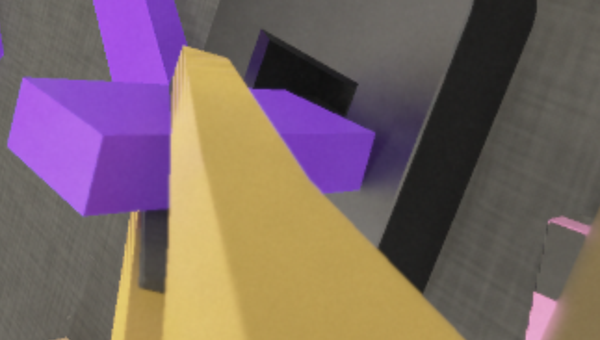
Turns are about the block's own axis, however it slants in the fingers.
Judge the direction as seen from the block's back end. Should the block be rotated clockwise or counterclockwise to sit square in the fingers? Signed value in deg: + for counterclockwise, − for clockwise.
-5.9
